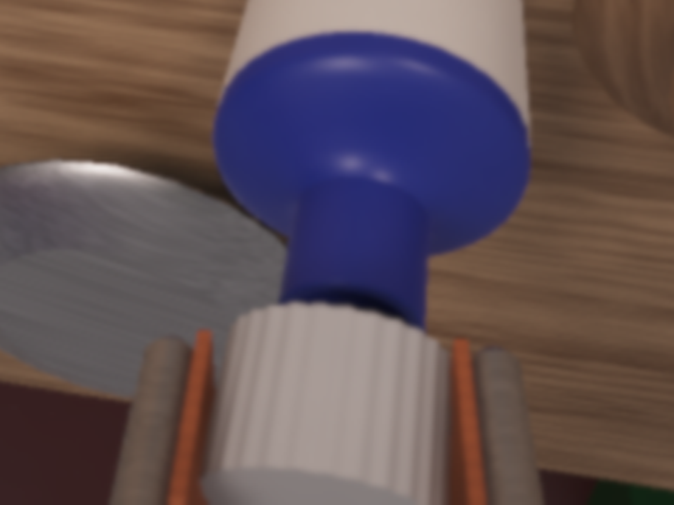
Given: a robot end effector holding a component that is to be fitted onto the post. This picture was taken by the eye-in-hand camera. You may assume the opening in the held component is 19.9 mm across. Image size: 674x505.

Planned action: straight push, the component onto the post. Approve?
Not yet. Tilt the component's tail end 7.3° toward the camera, pivoting on its leading end. Move the component 1 mm right and 7 mm away from the camera. Then guide it straight on.
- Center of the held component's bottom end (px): (340, 353)
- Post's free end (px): (349, 326)
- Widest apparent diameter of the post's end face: 151 px
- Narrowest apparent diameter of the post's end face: 80 px
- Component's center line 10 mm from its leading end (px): (326, 458)
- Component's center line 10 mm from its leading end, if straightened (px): (328, 454)
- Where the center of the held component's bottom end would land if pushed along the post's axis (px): (347, 295)
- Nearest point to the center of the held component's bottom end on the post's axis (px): (343, 384)
